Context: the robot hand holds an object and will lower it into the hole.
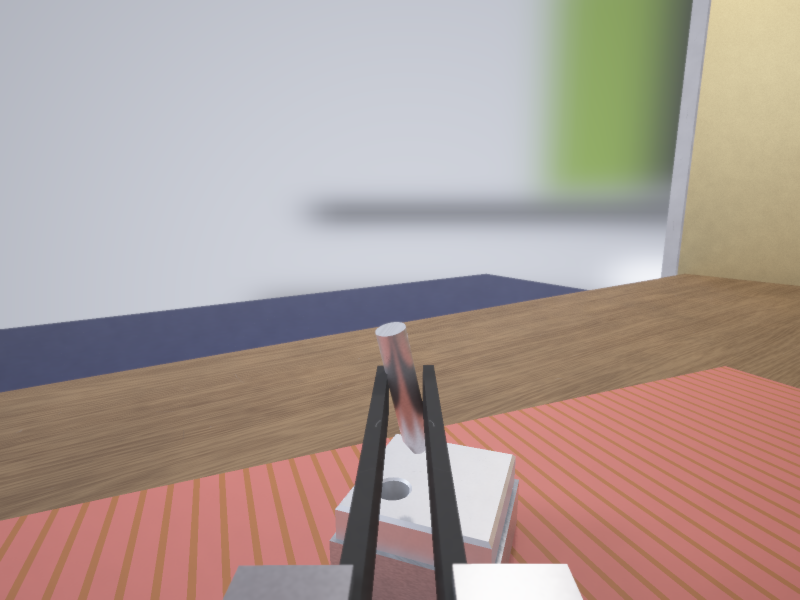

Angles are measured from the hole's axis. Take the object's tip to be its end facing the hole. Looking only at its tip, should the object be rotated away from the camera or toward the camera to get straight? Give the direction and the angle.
Toward the camera, 10.0°

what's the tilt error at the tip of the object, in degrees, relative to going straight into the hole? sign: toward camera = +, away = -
-10.0°

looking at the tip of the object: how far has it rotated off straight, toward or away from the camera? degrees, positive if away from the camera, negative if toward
+10.0°

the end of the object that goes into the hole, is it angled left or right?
right

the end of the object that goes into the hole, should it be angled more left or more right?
left

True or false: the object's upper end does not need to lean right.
false

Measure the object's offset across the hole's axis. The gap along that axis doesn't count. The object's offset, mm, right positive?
8 mm

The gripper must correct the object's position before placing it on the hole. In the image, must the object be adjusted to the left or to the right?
To the left

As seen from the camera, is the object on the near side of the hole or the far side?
near

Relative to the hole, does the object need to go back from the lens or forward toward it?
Back from the lens, 3 mm.

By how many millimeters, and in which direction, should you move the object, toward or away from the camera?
3 mm away from the camera
